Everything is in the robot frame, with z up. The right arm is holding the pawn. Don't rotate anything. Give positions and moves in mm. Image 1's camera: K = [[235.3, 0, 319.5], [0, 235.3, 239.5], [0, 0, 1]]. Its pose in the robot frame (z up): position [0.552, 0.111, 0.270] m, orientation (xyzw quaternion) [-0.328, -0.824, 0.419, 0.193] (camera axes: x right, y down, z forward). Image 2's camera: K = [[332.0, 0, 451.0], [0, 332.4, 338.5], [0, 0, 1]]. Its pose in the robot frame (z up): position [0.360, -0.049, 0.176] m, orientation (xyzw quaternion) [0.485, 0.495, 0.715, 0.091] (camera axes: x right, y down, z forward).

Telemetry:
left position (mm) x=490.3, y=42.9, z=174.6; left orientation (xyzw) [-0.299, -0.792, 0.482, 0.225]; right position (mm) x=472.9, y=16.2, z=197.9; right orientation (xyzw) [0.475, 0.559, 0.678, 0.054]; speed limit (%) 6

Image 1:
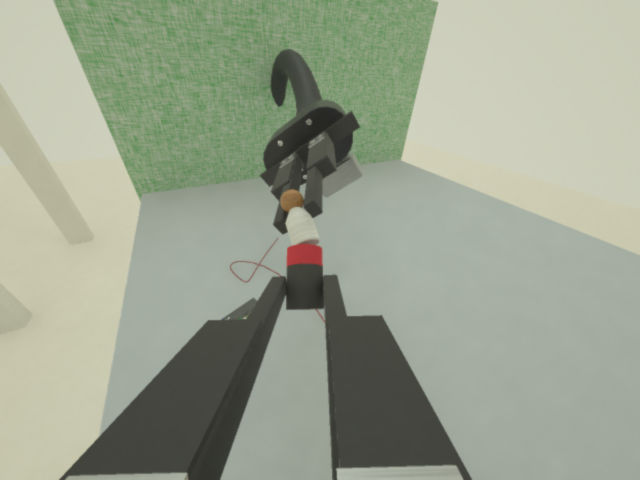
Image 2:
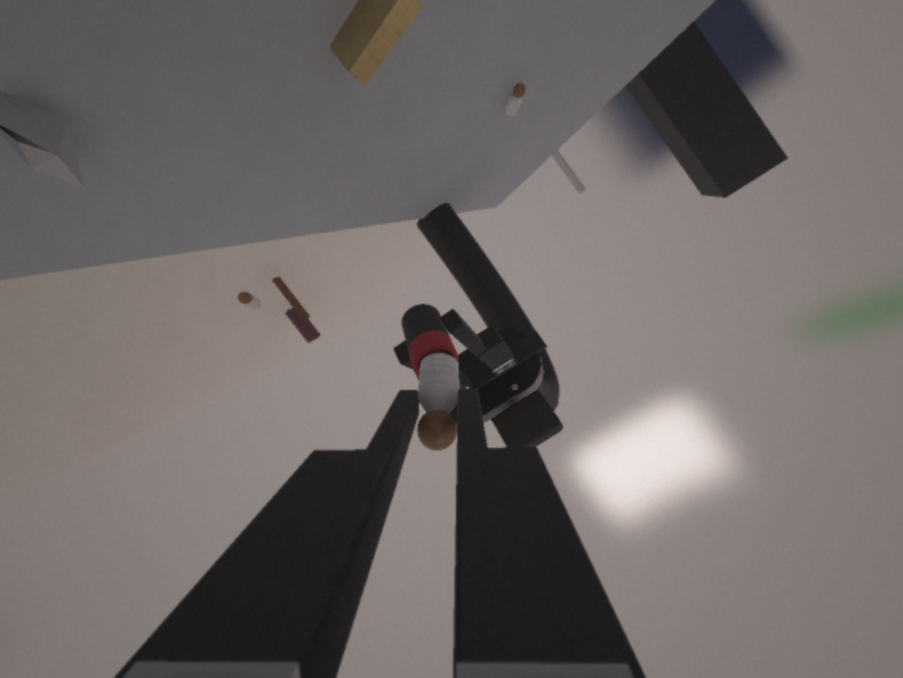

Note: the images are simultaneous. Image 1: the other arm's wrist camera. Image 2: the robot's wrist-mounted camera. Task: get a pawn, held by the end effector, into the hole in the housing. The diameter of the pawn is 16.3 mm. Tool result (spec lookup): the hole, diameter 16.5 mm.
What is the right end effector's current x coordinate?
472.9
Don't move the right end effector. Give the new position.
x=472.9, y=16.2, z=197.9
